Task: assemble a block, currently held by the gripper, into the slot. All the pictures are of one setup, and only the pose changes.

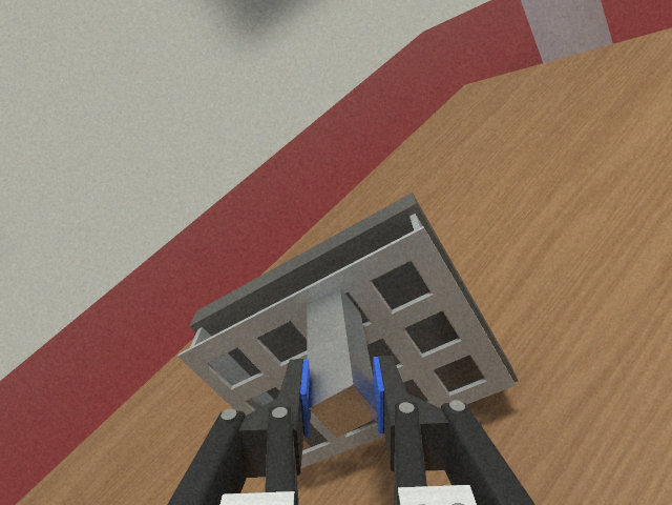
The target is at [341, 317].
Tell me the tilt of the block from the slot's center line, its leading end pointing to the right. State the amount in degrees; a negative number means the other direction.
-4
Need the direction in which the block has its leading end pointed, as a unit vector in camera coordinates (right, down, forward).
[-0.06, -0.44, 0.89]

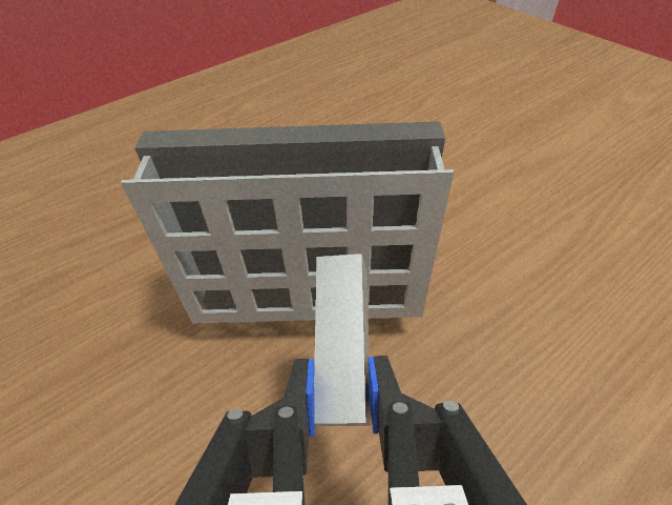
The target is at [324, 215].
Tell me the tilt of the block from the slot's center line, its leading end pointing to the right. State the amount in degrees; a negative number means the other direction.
+1
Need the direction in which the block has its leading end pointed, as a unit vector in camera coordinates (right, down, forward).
[0.00, -0.92, 0.40]

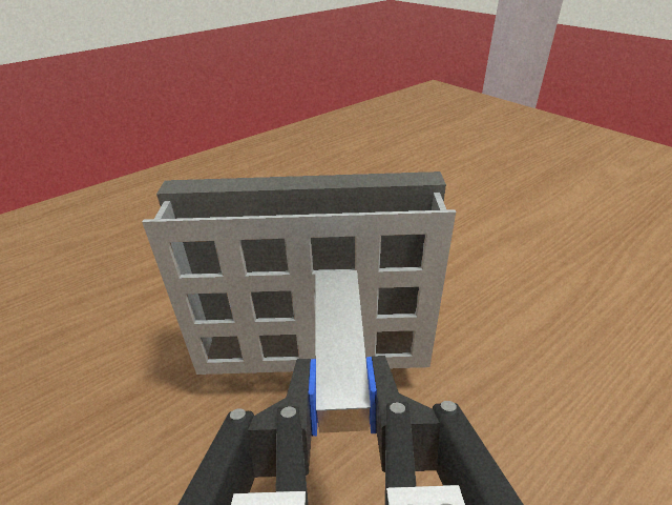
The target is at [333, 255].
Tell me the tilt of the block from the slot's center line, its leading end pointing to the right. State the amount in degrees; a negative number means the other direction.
-1
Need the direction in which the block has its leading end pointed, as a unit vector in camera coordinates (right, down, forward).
[-0.04, -0.70, 0.71]

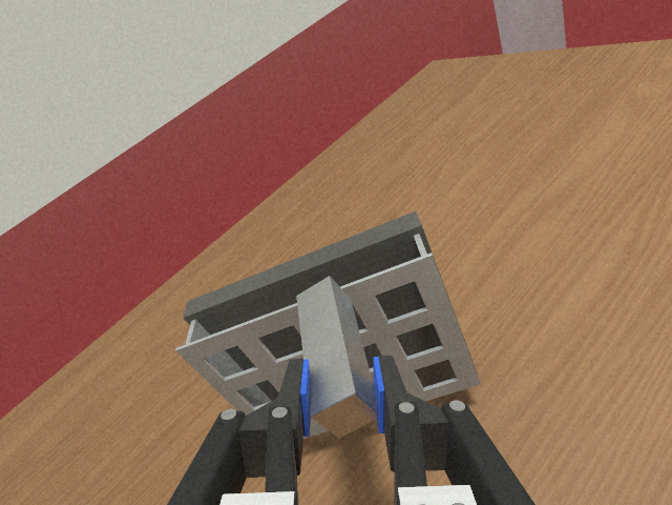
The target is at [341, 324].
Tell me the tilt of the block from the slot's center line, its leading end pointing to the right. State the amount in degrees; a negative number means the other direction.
-5
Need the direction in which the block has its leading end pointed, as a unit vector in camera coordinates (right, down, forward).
[-0.15, -0.57, 0.81]

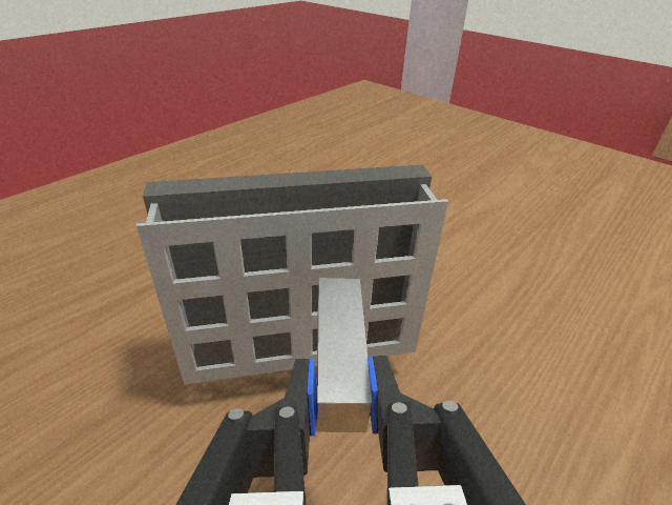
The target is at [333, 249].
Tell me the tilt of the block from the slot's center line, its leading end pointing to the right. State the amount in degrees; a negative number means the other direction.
+10
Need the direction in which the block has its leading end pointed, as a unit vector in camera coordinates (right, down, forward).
[-0.02, -0.62, 0.79]
